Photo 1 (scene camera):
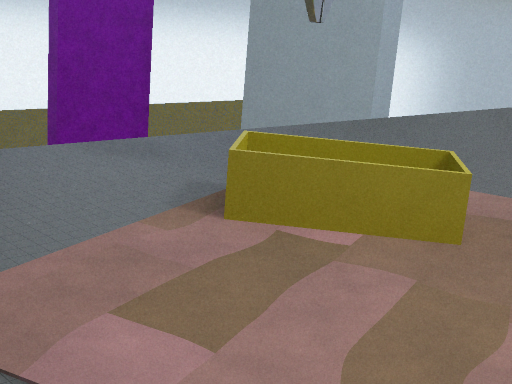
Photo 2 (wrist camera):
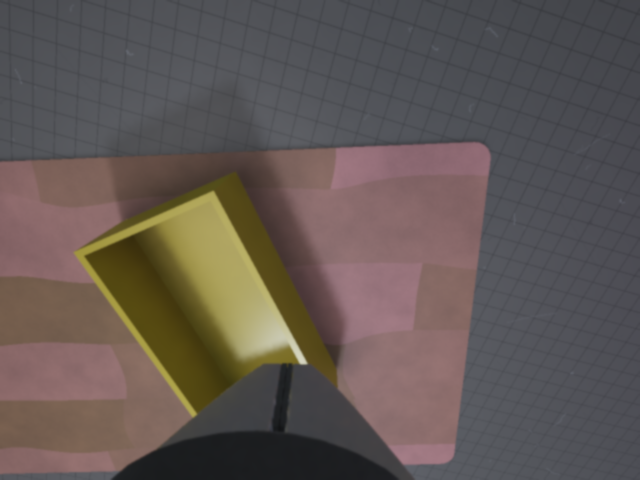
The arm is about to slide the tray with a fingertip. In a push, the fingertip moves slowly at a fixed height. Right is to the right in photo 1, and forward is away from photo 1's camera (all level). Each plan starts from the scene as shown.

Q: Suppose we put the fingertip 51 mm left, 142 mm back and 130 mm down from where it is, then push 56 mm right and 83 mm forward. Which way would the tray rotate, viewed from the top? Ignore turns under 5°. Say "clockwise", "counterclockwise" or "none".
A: clockwise

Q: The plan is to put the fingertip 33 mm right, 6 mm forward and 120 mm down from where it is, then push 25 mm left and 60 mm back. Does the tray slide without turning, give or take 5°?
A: No
